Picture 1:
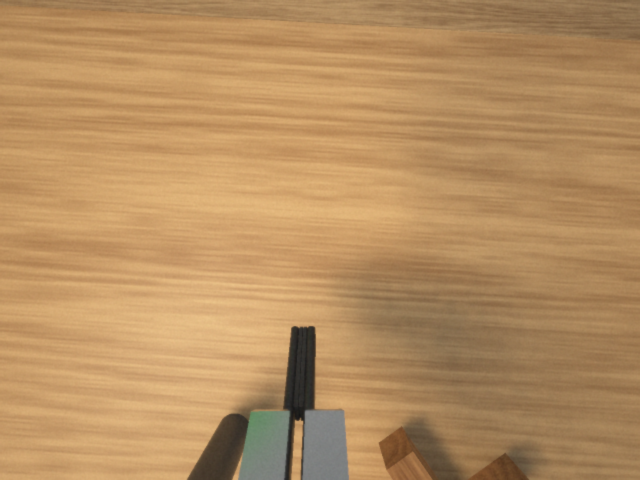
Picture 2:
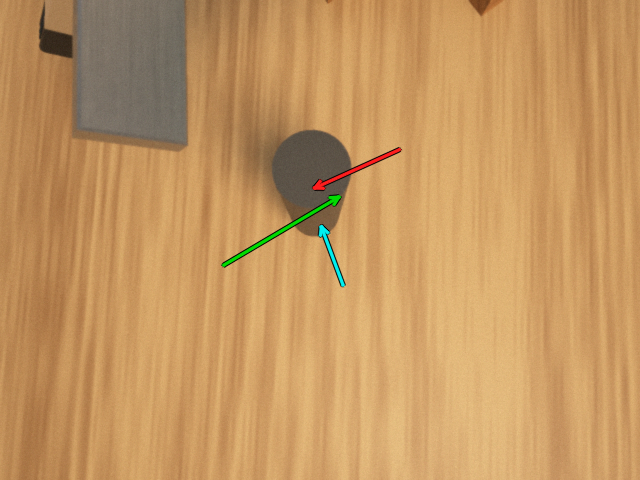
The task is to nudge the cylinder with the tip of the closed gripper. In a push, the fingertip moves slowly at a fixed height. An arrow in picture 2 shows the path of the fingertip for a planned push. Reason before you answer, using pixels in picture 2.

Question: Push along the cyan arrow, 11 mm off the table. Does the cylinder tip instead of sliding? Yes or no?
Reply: Center of mass: [313, 195]
Path: [343, 285] to [321, 226]
The push is 11 mm up, and the edge of the base is 12 mm past the center of mass.
Tipping takes table friction over about 1.1, and most tables have less.
Answer: No
